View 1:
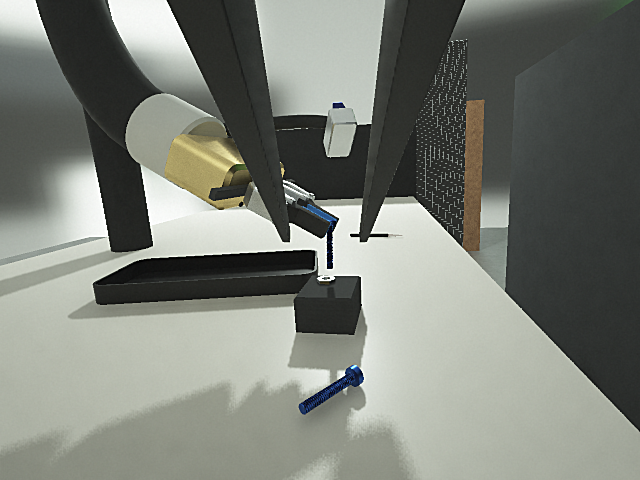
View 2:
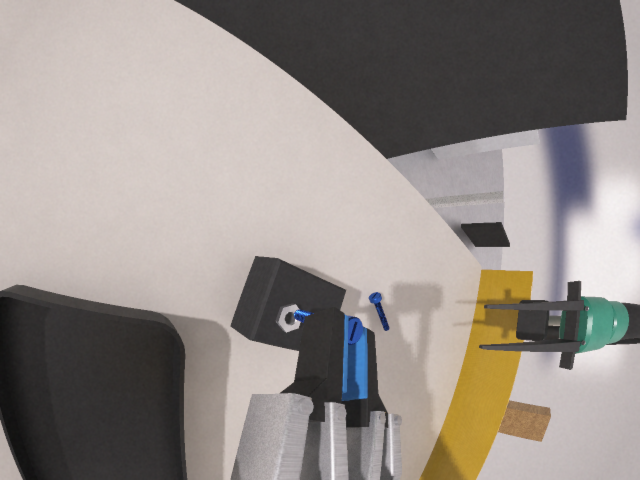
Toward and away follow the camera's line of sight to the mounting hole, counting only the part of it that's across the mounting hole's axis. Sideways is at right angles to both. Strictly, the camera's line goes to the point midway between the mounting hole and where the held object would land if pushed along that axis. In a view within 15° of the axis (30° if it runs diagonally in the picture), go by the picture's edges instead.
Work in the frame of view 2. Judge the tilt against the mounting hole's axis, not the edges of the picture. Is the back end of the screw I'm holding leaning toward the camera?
Yes.
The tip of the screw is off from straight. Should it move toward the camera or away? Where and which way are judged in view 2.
toward
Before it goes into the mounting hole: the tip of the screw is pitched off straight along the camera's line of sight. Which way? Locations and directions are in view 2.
Away from the lens
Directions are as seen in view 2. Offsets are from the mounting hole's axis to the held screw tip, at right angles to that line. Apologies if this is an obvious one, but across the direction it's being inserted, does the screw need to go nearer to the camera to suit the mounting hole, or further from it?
further
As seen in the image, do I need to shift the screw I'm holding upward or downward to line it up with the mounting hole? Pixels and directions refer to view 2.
downward
